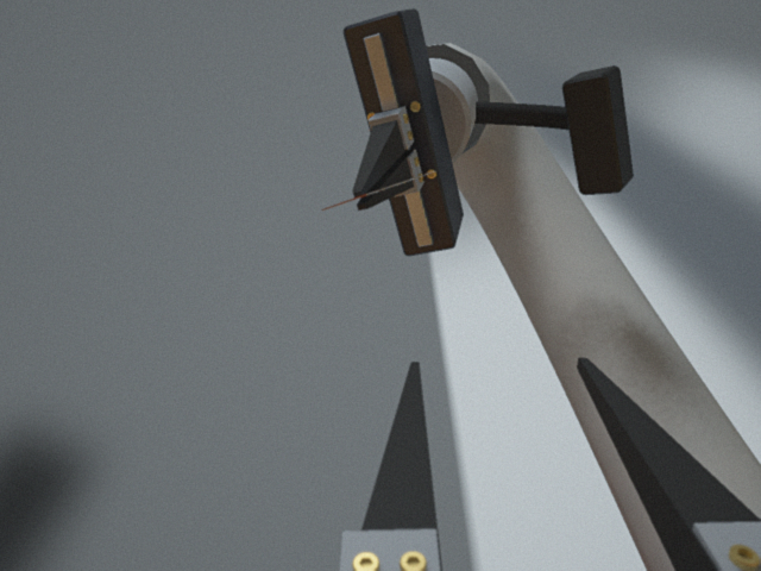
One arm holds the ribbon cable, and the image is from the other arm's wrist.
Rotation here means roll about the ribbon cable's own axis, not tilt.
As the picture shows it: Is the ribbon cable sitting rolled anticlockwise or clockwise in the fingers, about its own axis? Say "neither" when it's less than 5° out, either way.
Anticlockwise
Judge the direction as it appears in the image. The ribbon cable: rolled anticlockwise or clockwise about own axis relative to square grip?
Anticlockwise
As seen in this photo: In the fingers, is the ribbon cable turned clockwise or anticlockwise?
Anticlockwise
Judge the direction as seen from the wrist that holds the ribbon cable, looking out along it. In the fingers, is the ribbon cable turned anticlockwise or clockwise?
Clockwise
